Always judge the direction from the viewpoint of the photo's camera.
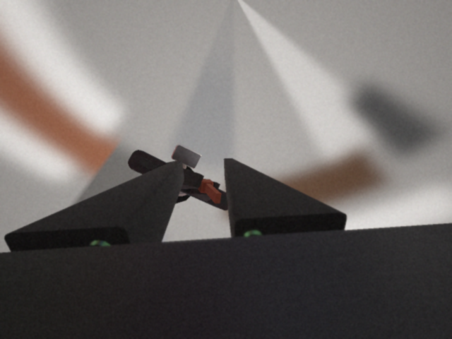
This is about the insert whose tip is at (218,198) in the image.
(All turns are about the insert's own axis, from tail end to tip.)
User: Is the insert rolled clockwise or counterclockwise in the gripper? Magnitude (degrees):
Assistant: Counterclockwise, 22.1 deg
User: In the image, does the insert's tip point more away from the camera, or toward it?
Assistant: Toward
